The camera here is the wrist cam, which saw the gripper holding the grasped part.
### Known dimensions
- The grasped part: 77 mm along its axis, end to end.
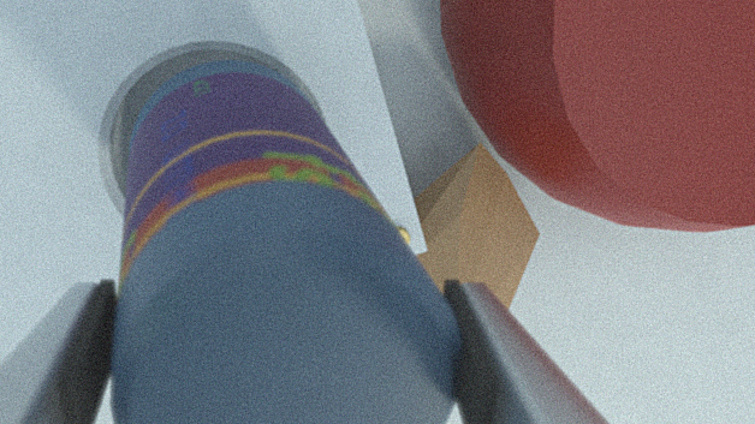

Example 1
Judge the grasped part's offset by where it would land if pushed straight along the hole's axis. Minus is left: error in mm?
2.4 mm
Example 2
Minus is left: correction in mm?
-2.4 mm
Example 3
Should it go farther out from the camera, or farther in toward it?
Farther out from the camera, 1.3 mm.
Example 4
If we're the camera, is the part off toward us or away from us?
toward us
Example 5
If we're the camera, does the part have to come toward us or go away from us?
away from us
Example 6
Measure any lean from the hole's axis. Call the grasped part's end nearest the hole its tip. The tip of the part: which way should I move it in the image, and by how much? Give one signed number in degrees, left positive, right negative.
-5°
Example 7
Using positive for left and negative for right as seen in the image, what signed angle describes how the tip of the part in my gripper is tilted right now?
5°
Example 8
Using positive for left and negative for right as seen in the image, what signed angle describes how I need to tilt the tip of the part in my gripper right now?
-5°
